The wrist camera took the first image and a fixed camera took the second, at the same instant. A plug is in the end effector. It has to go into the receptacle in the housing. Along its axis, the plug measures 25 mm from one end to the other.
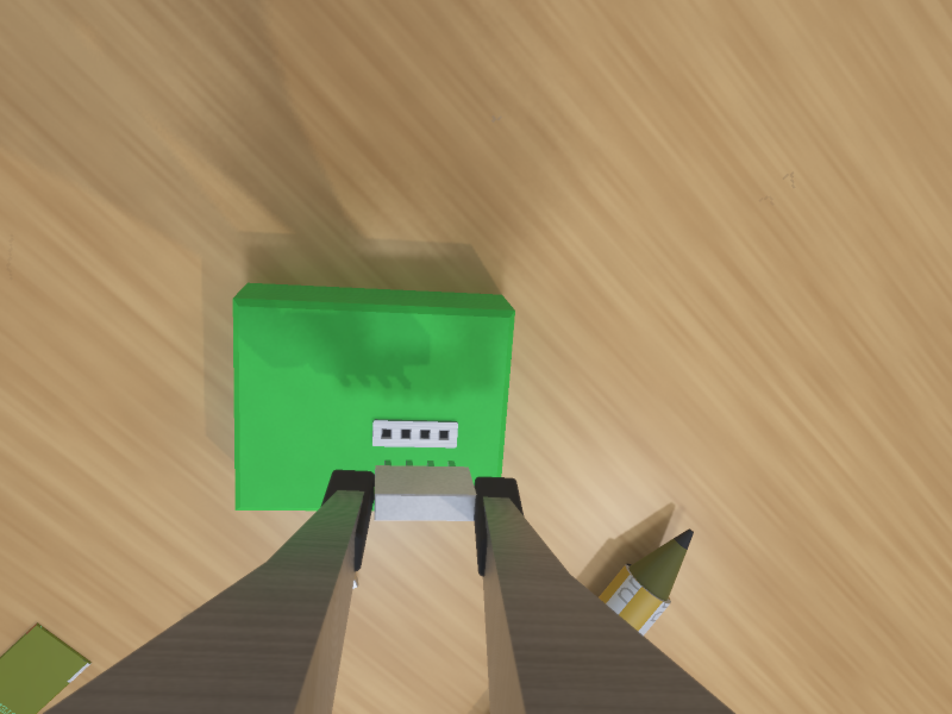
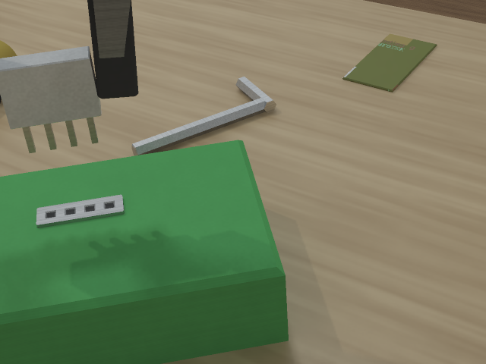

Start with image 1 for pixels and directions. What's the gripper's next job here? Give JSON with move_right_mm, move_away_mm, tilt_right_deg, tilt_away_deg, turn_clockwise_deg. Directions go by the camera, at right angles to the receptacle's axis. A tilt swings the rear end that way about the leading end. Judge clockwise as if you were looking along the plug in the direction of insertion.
{"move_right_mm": -0.1, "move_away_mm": 0.3, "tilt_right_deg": 0, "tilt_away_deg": 0, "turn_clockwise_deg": 0}
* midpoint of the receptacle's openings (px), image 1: [415, 434]
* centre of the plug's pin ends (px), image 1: [419, 463]
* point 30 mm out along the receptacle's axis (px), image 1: [421, 481]
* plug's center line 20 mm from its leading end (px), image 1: [424, 498]
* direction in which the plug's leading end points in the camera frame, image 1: [-0.12, -0.25, 0.96]
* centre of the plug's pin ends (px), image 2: [63, 146]
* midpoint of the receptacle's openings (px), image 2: [79, 209]
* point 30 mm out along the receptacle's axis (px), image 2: [56, 112]
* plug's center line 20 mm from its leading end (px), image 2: [46, 75]
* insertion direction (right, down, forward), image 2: [0.07, 0.79, 0.60]
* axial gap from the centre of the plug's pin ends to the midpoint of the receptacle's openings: 0.0203 m
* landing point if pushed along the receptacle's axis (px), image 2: [79, 210]
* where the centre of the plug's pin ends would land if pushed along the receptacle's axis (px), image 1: [415, 433]
